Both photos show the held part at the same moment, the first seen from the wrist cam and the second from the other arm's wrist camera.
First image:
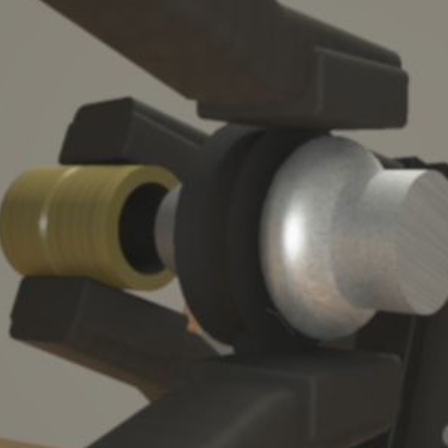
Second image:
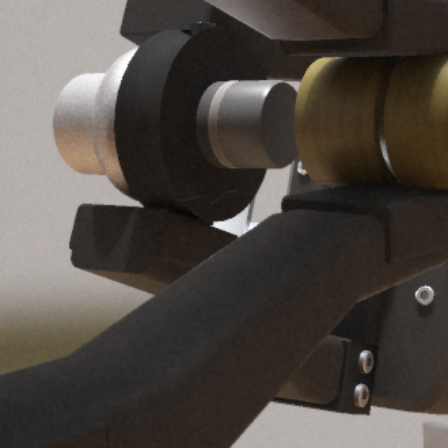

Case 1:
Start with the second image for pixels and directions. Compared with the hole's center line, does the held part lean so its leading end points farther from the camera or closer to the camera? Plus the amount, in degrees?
0.1° farther
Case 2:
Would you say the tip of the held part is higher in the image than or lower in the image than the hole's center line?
lower
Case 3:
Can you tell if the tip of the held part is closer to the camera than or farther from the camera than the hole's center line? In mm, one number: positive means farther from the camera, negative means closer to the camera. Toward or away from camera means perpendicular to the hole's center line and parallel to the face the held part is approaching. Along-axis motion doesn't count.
+2.3
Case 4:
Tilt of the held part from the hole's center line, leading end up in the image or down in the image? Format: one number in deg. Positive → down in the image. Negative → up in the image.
-0.3
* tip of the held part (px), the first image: [186, 230]
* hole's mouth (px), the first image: [151, 228]
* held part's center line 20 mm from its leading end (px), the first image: [285, 235]
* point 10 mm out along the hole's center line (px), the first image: [195, 230]
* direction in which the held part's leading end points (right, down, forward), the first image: [-0.82, -0.03, 0.57]
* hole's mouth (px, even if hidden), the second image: [326, 121]
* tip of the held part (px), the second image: [283, 124]
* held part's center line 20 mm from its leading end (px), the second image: [191, 124]
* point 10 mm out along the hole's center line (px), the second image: [276, 120]
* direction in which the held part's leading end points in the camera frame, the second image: [0.91, 0.00, -0.42]
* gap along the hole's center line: 10.0 mm
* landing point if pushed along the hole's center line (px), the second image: [333, 124]
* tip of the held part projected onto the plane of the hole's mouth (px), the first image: [141, 228]
